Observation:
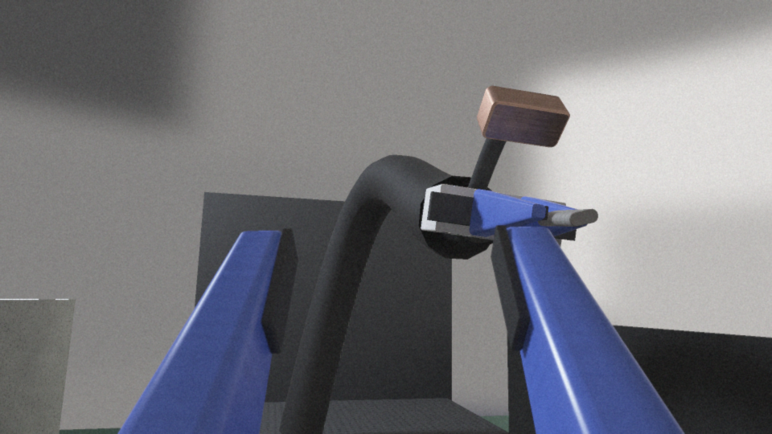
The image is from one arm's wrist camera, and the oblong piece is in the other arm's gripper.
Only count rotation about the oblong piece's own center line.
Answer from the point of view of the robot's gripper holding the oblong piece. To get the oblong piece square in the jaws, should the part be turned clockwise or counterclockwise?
Counterclockwise
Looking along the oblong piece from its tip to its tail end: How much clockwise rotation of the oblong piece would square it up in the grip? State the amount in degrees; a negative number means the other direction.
20
